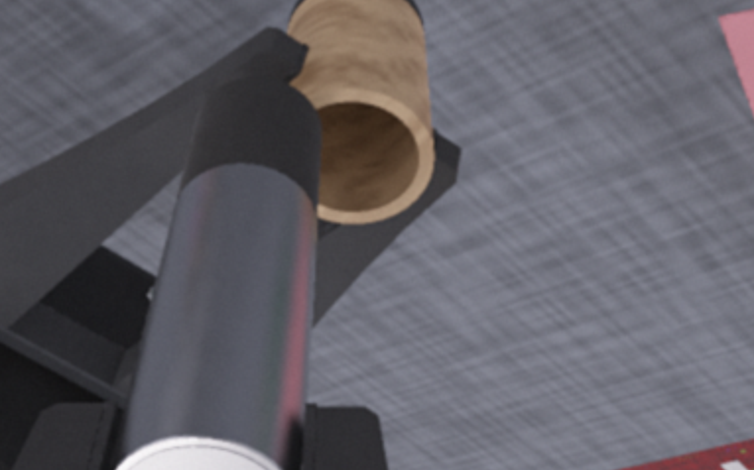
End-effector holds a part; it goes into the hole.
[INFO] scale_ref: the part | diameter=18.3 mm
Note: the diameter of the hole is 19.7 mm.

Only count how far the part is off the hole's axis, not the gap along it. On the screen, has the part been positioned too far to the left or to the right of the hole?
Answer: It has been positioned too far to the left.

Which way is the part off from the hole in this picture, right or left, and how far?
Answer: Left, 13.8 mm

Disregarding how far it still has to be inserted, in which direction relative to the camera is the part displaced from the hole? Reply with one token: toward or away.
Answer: toward

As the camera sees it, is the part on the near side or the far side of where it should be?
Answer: the near side

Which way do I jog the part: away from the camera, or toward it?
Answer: away

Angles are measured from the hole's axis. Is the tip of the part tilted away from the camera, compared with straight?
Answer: Yes

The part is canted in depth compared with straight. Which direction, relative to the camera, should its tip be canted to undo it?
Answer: Toward the camera
